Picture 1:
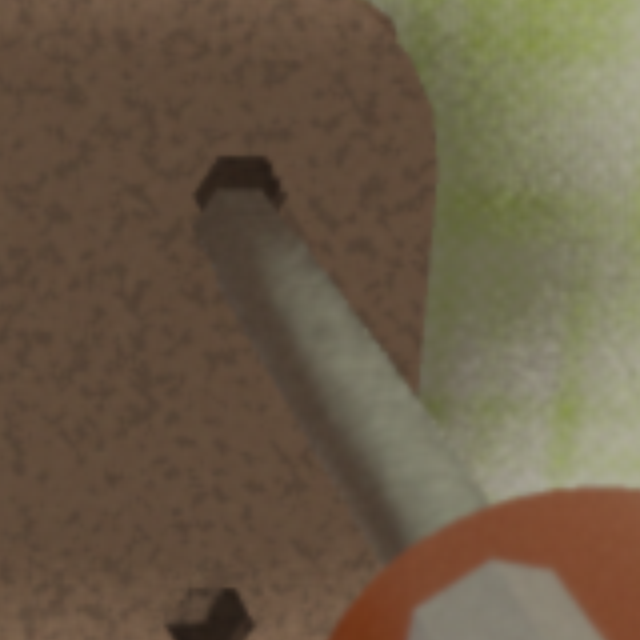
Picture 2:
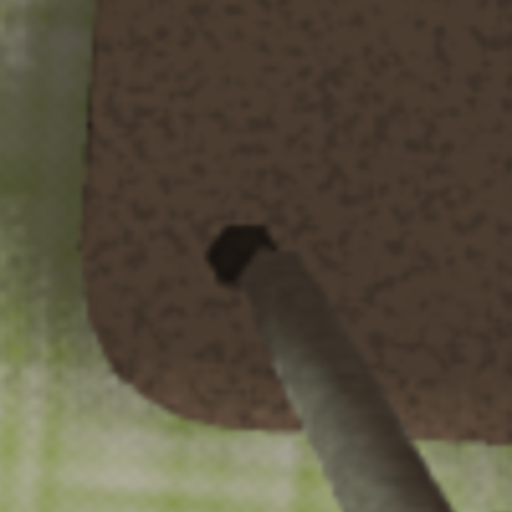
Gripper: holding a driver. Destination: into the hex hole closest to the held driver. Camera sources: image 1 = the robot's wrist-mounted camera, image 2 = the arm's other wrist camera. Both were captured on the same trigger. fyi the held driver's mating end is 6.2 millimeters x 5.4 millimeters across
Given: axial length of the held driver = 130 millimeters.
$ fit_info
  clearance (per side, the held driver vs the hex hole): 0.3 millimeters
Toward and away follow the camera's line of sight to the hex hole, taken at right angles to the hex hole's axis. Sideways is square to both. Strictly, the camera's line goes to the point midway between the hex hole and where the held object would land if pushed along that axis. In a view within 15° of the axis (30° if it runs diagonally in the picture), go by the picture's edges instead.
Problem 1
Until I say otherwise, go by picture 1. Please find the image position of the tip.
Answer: [235, 226]
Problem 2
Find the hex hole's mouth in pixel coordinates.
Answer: [240, 196]
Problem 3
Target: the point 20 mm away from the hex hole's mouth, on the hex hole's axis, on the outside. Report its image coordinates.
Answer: [307, 278]
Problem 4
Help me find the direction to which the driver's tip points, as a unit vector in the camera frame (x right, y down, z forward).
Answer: [0.02, -0.24, 0.97]
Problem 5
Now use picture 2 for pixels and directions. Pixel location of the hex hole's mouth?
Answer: [243, 256]
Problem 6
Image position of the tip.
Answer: [274, 278]
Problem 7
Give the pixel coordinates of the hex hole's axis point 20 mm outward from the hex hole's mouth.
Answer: [268, 326]
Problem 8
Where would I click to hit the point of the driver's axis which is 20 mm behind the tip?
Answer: [313, 353]
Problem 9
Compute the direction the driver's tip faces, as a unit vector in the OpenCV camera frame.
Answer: [0.08, -0.28, 0.96]
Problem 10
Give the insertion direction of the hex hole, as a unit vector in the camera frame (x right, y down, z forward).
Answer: [0.12, -0.28, 0.95]
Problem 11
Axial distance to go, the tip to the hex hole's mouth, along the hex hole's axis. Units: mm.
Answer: 7 mm
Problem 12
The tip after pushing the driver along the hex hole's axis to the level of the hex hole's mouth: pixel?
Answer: [264, 255]
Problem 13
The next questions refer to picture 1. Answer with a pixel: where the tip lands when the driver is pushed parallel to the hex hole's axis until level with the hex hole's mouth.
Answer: [214, 199]
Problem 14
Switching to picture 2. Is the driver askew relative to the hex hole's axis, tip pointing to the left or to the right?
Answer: left
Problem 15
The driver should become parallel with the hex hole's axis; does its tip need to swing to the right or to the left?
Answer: right
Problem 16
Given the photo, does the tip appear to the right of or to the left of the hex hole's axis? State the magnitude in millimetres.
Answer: 2 mm right
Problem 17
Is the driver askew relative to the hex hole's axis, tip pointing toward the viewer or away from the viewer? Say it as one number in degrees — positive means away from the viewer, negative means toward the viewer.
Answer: -1
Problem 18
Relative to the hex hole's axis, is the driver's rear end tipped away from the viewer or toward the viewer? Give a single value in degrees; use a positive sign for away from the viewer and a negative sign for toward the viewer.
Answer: 1
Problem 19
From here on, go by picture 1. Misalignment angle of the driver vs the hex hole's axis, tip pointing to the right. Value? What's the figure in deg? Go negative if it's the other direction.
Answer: 2
